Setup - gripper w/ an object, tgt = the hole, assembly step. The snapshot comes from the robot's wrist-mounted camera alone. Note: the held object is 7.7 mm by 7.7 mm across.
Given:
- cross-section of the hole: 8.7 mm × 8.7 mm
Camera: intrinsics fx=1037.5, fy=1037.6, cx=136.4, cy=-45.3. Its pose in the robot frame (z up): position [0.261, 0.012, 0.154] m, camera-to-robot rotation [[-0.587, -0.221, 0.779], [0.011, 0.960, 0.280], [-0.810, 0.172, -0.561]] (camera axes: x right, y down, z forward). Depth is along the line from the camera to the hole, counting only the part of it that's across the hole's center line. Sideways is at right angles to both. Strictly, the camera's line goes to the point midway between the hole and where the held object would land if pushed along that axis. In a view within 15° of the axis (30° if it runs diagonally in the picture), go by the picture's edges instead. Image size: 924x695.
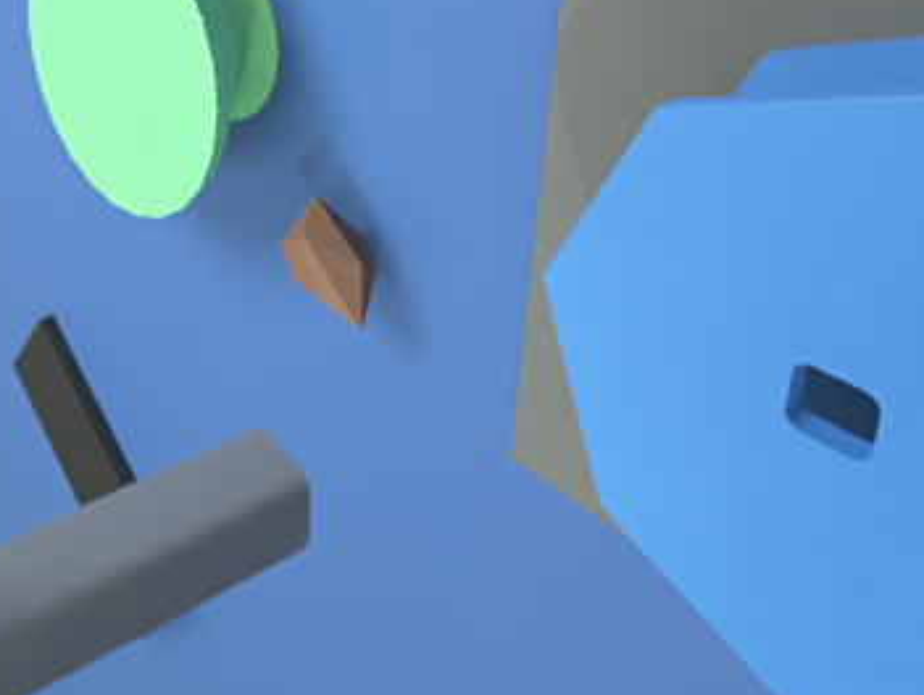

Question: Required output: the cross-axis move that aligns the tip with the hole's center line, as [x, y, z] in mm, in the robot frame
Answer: [-17.8, 13.5, 0.0]
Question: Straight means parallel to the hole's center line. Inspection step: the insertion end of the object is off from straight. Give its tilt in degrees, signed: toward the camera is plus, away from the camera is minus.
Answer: 5°
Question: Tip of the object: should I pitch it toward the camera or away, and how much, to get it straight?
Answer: Away, 5°
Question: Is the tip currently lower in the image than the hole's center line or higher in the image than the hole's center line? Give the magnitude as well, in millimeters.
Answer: higher, 22.2 mm
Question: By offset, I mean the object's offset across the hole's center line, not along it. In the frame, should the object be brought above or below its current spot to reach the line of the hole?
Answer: Below
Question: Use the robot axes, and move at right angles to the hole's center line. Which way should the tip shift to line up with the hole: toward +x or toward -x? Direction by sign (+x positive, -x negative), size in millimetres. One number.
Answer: -17.8
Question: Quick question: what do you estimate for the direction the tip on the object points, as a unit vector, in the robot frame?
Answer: [-0.12, -0.03, -0.99]
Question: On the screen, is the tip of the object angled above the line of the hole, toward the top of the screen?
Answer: No
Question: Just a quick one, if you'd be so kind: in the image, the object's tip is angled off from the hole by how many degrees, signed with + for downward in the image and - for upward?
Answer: +5°
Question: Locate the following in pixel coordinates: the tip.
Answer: (281, 486)
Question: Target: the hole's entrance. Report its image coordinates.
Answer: (831, 411)
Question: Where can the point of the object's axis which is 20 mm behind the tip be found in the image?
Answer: (63, 593)
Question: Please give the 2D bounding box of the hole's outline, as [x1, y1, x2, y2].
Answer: [782, 357, 884, 468]
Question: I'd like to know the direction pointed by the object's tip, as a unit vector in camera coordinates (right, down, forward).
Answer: [0.87, -0.17, 0.45]
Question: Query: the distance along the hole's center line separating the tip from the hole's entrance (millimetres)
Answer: 65.6 mm
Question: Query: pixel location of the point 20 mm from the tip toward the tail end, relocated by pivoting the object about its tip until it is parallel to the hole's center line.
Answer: (79, 612)
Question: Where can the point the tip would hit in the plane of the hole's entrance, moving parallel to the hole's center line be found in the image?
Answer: (685, 232)
